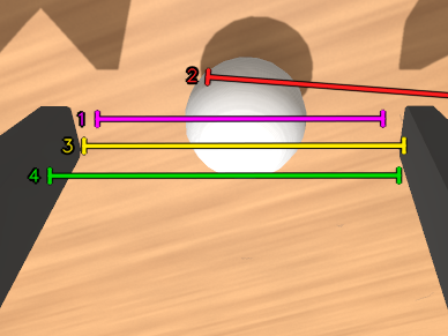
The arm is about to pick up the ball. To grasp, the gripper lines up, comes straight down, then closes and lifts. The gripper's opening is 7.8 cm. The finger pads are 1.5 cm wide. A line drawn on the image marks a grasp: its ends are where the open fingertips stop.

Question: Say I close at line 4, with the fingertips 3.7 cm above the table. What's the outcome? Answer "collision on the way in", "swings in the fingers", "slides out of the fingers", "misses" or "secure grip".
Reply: misses
